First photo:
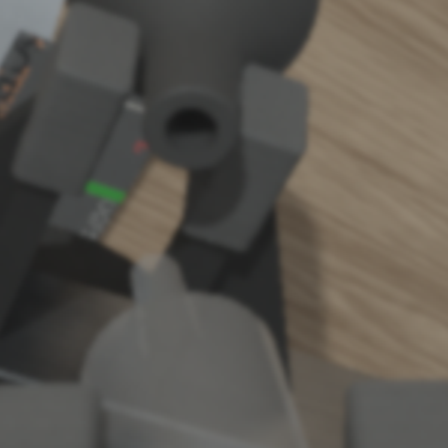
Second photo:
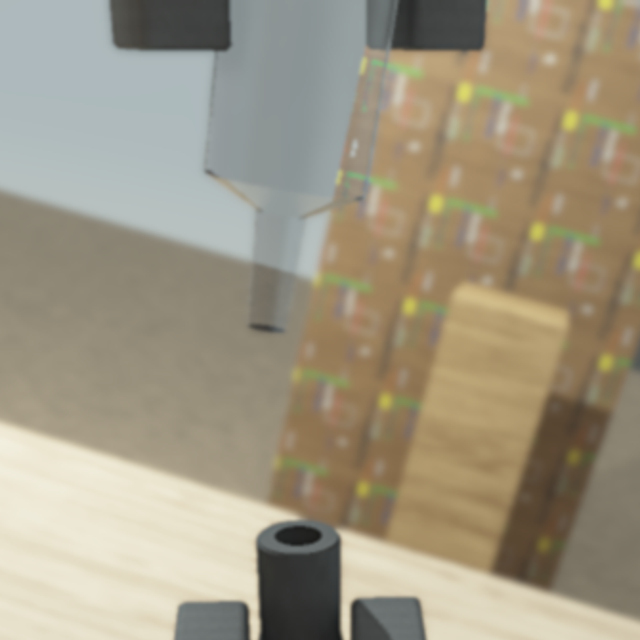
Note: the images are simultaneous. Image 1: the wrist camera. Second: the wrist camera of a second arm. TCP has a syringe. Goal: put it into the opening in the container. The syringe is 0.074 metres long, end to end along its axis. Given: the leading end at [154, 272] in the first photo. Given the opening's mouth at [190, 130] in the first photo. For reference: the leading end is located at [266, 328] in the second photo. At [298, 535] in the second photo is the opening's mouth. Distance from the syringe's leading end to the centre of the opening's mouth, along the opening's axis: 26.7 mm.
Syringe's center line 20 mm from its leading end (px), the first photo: [187, 402]
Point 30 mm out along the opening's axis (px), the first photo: [188, 291]
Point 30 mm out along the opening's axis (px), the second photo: [293, 297]
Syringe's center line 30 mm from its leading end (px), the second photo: [304, 40]
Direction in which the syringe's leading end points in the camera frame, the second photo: [-0.16, 0.91, 0.37]
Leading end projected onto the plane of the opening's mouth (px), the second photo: [273, 540]
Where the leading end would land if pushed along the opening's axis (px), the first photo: [160, 131]

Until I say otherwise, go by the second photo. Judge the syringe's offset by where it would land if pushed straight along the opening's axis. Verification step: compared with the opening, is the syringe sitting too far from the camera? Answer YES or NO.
NO

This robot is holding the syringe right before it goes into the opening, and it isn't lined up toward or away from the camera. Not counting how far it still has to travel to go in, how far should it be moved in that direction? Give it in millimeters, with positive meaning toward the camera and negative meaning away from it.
-1.3 mm

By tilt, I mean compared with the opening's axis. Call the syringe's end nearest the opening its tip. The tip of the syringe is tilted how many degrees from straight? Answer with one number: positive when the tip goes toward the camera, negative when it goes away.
+3°

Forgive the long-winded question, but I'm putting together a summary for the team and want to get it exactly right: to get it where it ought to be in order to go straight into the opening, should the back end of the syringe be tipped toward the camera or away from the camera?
Toward

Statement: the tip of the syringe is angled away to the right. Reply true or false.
false

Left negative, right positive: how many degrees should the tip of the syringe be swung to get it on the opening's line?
9°

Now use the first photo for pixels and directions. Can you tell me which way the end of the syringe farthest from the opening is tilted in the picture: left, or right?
Right
